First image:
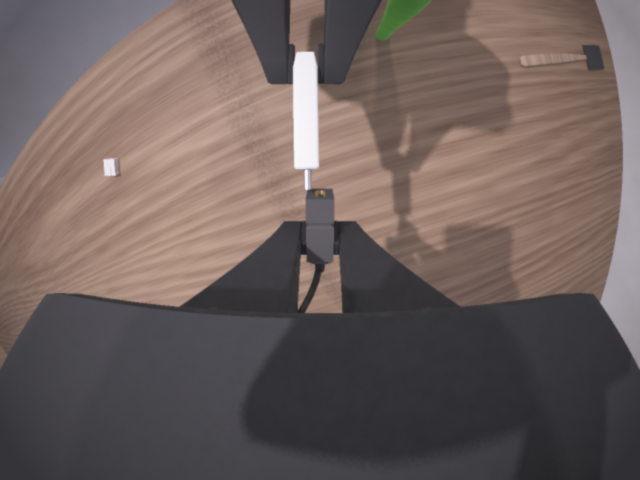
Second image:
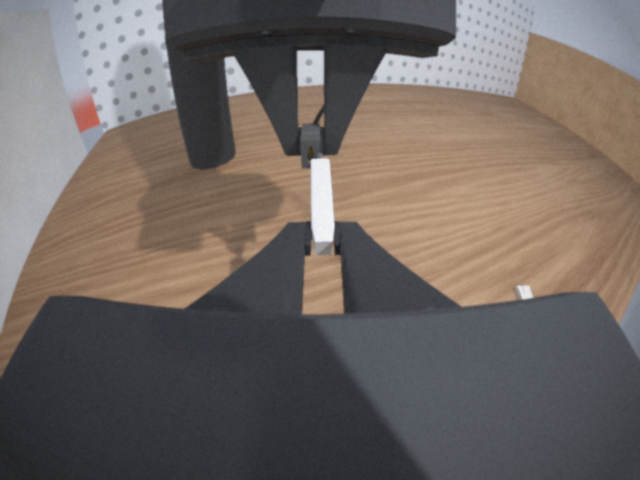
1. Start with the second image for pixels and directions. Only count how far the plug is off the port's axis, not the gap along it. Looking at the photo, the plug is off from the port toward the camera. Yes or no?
No

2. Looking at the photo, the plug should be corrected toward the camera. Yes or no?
Yes

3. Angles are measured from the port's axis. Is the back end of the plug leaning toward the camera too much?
No

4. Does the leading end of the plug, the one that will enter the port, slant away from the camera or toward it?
toward

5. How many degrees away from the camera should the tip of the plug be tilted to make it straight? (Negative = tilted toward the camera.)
12°

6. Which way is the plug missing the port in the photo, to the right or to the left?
It's missing it to the right.

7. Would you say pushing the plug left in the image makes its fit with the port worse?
No

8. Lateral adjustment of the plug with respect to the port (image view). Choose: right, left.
Left
